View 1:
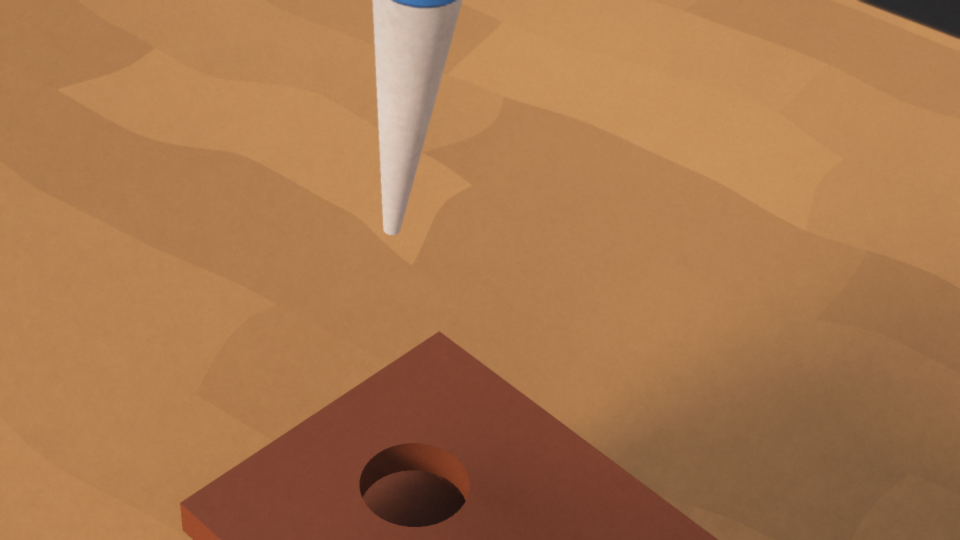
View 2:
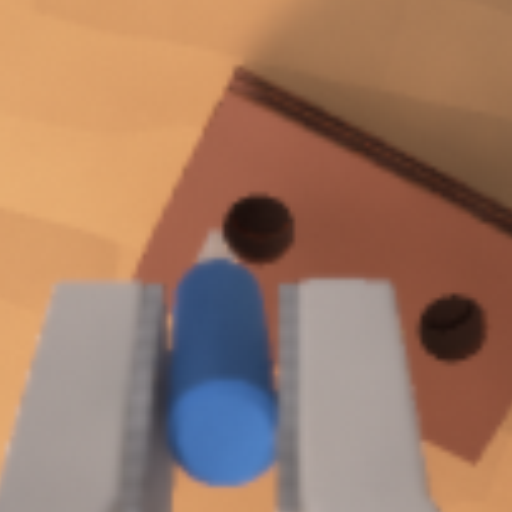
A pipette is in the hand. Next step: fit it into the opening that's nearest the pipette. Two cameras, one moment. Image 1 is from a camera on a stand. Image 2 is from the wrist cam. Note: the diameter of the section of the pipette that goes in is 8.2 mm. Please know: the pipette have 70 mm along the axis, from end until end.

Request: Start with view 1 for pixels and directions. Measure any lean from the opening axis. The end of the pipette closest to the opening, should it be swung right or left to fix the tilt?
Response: It should be swung right.
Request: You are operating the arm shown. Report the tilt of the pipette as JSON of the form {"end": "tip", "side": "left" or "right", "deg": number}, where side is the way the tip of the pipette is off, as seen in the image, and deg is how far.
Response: {"end": "tip", "side": "left", "deg": 3.9}
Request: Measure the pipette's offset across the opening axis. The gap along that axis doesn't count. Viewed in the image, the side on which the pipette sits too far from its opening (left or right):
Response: Left
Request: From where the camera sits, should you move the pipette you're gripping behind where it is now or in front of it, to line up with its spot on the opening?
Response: In front
